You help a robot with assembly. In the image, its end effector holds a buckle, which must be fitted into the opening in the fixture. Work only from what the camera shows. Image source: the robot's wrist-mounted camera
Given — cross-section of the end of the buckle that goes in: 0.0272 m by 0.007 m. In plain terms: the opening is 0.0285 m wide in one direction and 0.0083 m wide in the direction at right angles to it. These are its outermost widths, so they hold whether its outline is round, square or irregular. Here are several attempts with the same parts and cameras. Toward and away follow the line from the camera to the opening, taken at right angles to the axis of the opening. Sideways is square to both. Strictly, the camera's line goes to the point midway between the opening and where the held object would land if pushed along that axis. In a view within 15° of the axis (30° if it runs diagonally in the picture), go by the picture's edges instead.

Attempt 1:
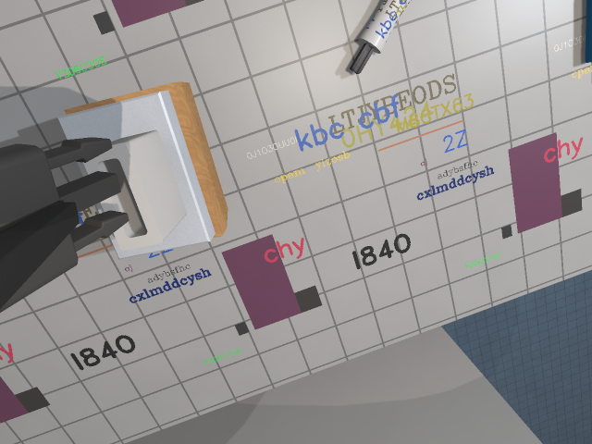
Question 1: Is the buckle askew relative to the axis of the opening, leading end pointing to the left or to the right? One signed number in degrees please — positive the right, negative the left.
18
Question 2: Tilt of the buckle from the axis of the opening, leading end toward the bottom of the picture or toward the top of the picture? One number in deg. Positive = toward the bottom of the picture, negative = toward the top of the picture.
-5
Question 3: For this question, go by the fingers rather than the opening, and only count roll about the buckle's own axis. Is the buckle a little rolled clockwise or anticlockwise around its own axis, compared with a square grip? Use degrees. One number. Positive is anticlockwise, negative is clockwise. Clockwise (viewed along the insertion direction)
1
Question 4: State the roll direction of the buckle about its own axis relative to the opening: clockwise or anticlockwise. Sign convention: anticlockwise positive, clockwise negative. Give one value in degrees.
-13
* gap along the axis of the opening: 22 mm

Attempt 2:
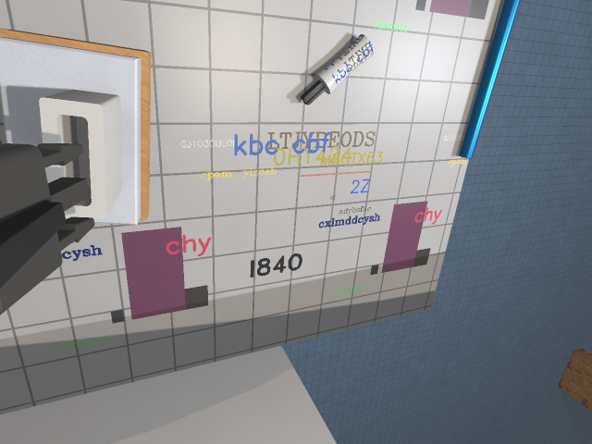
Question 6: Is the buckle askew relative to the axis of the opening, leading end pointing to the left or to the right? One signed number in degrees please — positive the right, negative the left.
13
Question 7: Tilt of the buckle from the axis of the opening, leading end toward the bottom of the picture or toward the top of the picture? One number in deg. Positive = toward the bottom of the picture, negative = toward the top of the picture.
2
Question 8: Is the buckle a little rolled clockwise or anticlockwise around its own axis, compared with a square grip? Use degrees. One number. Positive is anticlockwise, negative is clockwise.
-3
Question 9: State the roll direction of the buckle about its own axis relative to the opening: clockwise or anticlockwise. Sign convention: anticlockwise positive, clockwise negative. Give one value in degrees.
6
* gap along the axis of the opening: 12 mm

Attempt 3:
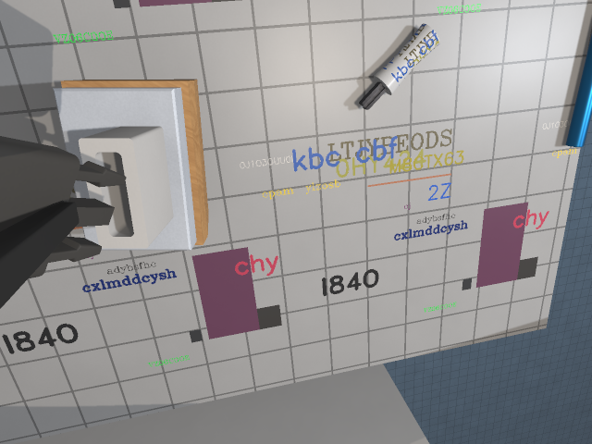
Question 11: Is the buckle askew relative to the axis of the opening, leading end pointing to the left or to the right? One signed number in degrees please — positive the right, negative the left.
11
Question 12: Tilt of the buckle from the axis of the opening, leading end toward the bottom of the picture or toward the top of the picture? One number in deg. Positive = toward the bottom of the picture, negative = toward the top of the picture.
19
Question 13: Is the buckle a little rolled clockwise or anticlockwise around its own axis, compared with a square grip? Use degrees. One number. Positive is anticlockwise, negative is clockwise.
-22
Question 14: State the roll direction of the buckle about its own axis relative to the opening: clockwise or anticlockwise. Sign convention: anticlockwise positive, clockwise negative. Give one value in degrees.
-20
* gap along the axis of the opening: 14 mm

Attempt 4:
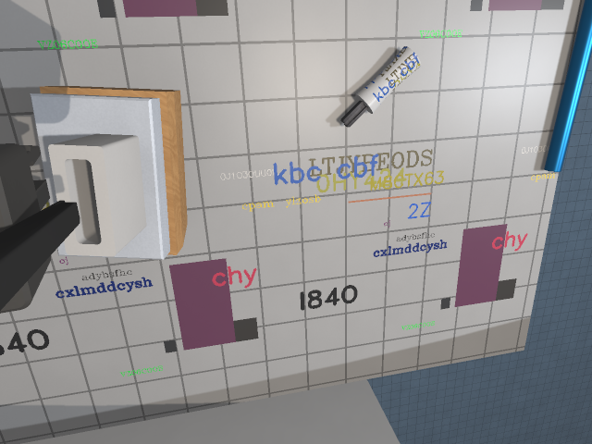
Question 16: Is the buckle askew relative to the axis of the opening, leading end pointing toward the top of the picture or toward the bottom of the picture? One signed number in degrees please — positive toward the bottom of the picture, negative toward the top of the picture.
-9
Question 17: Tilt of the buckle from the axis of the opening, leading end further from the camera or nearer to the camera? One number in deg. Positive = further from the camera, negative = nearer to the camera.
20
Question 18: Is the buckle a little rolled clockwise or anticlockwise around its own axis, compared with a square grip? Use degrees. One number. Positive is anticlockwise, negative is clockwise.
0
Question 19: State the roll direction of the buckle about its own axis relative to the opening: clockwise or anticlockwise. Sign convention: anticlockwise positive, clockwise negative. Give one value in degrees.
2
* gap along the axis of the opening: 13 mm

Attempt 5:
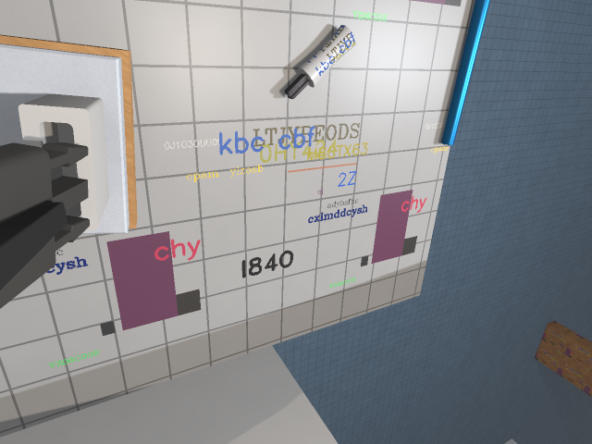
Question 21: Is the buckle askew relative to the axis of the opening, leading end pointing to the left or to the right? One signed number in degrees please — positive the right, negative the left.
17
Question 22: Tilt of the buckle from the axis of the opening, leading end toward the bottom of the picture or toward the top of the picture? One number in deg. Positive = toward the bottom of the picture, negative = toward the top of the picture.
3
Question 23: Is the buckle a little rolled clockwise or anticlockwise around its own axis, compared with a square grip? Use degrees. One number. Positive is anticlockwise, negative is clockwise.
-10
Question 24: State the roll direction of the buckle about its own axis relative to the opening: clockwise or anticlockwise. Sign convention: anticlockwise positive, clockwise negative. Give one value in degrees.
-3
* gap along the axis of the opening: 3 mm

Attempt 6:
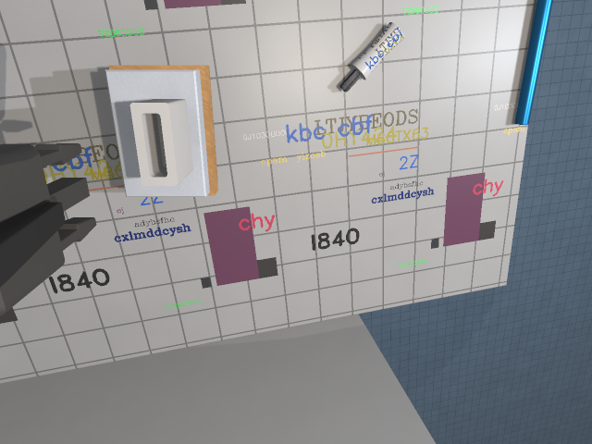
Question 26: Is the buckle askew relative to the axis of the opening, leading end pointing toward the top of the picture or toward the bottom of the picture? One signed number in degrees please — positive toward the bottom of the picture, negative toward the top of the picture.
0
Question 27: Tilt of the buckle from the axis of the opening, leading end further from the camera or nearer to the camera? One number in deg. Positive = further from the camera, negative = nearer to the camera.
0
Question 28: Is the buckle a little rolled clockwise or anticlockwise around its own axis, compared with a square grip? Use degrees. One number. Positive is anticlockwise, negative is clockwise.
0
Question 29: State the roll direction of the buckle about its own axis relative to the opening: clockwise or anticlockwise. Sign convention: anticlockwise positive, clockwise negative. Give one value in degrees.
0
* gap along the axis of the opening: 66 mm

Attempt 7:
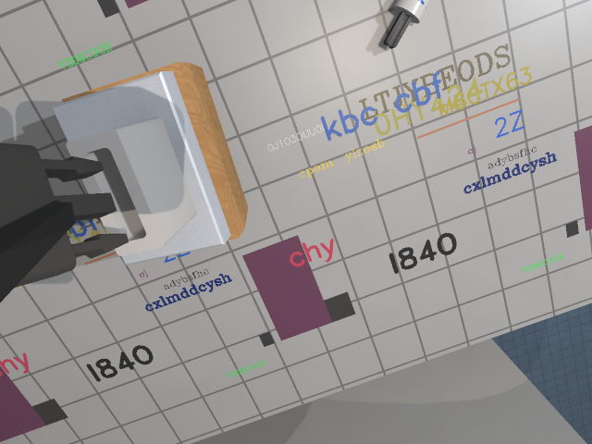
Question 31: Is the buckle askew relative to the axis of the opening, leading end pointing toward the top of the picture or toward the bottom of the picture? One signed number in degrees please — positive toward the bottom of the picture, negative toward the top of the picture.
18
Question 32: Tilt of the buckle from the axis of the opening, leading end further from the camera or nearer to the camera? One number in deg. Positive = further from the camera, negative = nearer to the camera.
-2
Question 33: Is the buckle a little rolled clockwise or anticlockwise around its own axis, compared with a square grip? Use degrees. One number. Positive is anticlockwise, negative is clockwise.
20
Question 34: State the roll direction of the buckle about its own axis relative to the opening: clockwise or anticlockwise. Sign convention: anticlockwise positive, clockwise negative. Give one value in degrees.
7
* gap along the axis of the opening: 4 mm

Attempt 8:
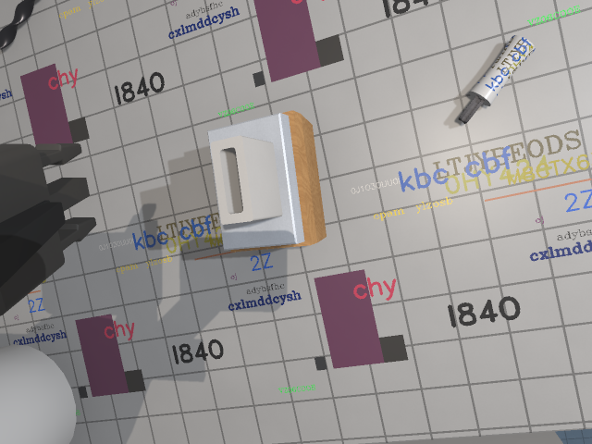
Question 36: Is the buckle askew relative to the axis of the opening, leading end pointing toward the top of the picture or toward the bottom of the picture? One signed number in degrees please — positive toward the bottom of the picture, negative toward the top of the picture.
-15
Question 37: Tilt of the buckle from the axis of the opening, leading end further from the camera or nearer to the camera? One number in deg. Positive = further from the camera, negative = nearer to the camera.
24
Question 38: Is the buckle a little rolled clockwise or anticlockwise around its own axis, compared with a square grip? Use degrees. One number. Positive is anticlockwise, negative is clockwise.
0
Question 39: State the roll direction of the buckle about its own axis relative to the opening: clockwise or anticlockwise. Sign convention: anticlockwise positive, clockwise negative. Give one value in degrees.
-12
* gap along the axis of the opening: 67 mm
